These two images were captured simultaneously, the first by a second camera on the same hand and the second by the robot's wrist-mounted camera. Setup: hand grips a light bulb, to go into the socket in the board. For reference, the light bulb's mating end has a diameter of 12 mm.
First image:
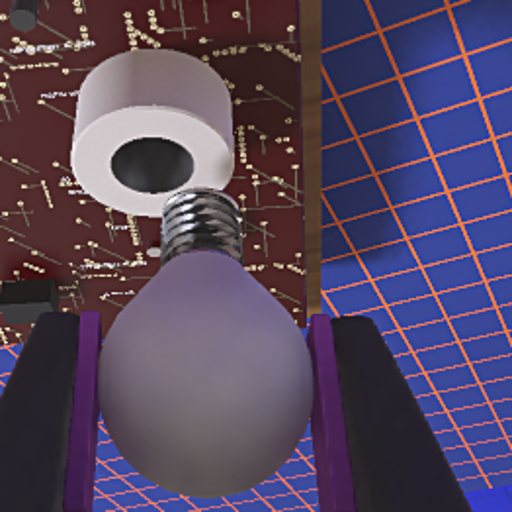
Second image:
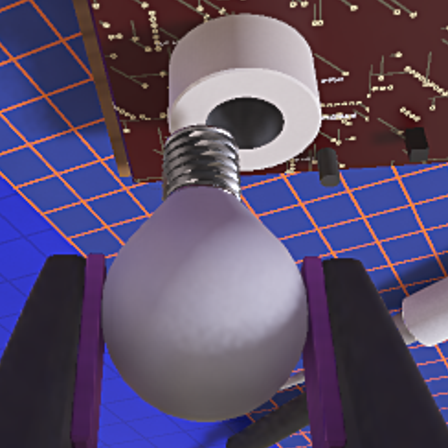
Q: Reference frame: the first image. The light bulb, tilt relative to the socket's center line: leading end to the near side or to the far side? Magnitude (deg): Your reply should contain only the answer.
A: far side, 1°
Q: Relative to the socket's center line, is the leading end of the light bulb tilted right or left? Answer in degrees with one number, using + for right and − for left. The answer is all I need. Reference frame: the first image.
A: 0
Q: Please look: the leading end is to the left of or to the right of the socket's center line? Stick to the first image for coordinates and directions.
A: right
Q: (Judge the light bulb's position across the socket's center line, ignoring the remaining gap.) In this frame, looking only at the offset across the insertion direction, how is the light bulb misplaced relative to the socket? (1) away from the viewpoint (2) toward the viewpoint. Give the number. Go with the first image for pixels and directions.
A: 1
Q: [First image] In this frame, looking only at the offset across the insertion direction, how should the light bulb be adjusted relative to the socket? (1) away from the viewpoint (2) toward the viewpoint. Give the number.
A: 2
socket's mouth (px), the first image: [152, 166]
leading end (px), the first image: [201, 211]
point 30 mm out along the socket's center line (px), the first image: [147, 339]
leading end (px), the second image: [200, 147]
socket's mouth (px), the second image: [244, 124]
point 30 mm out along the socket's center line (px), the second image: [256, 286]
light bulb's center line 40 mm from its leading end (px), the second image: [205, 401]
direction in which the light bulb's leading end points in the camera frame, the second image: [0.02, -0.72, 0.70]
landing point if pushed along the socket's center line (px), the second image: [200, 114]
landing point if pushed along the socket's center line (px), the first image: [200, 176]
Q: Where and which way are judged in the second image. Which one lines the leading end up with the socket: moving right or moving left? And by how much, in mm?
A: right, 7.2 mm
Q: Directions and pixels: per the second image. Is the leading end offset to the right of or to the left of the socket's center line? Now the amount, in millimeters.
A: left, 7.2 mm
